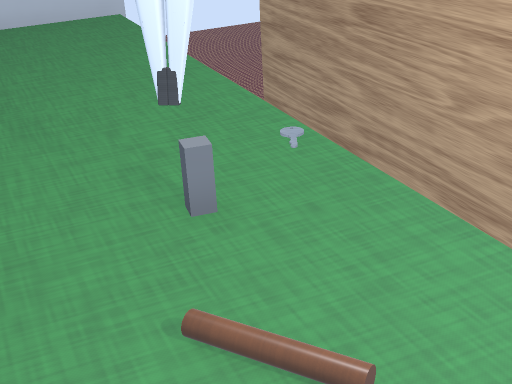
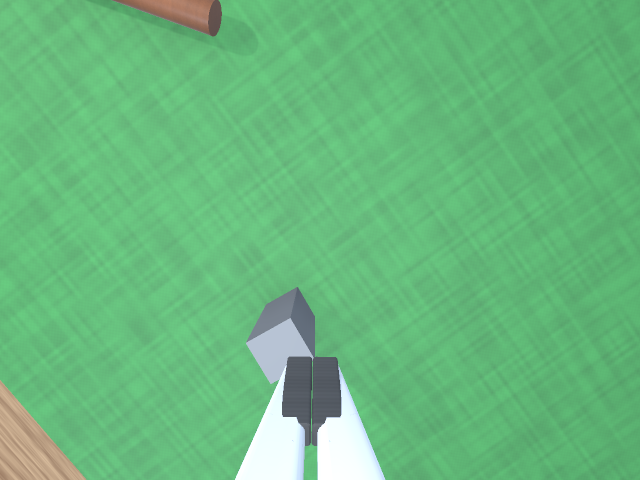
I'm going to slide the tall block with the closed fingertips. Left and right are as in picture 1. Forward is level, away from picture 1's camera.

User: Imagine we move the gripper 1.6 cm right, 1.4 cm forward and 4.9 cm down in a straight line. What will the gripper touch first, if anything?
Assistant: The tall block
